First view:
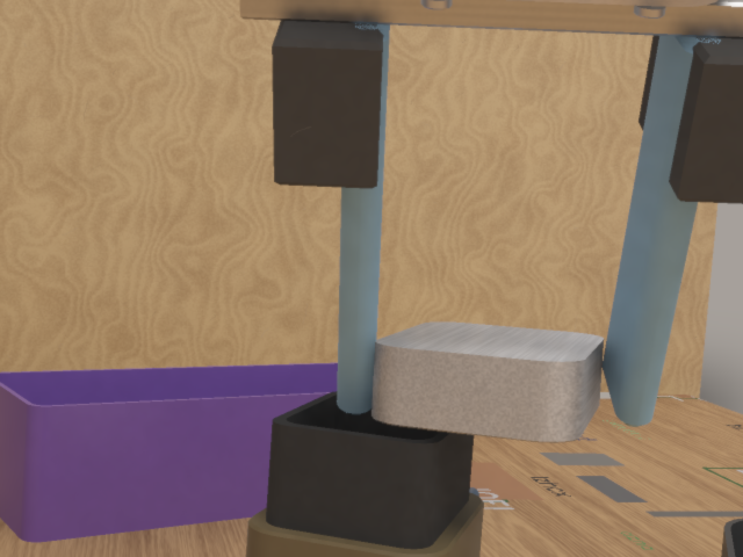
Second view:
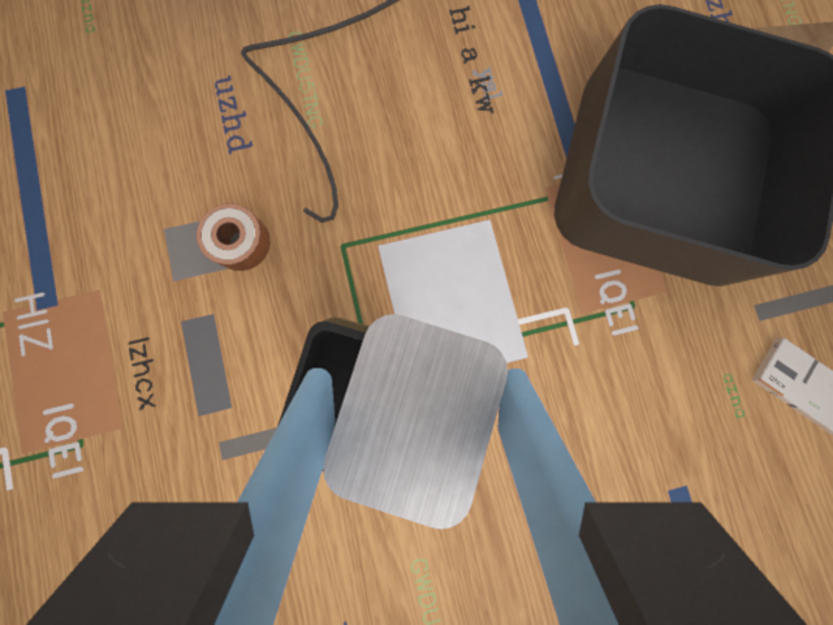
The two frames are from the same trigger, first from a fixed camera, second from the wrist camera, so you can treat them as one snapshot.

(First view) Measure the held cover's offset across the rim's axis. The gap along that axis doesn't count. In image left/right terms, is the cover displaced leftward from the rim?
No
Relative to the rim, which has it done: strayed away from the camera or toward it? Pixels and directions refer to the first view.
toward
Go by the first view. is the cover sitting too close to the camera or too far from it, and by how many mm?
too close to the camera, 1.4 mm
